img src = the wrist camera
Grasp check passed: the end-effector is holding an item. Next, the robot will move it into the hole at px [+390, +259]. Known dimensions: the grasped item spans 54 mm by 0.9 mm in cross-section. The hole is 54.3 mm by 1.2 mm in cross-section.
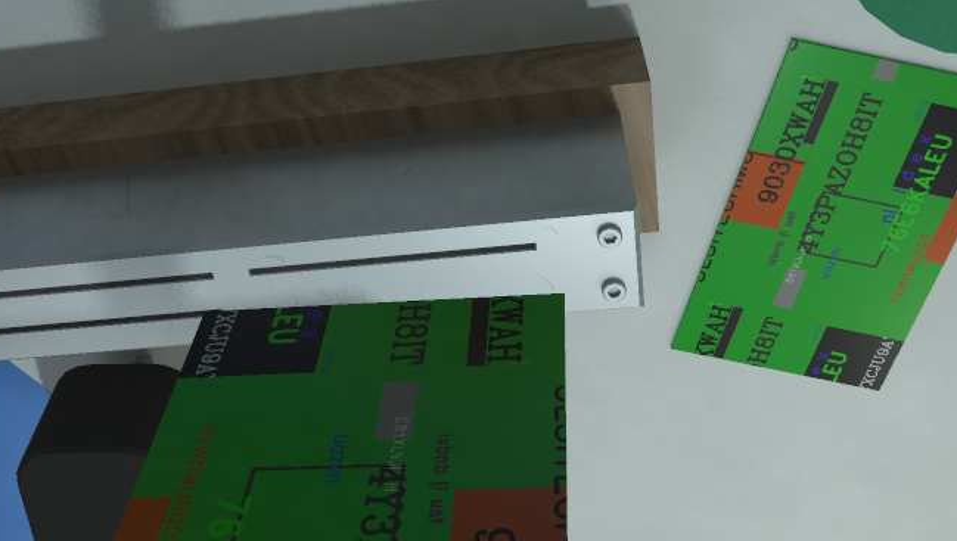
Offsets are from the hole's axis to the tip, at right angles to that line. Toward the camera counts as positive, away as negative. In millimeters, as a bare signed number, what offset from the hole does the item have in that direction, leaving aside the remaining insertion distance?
22.2

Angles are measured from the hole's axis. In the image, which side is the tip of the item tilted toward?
Right
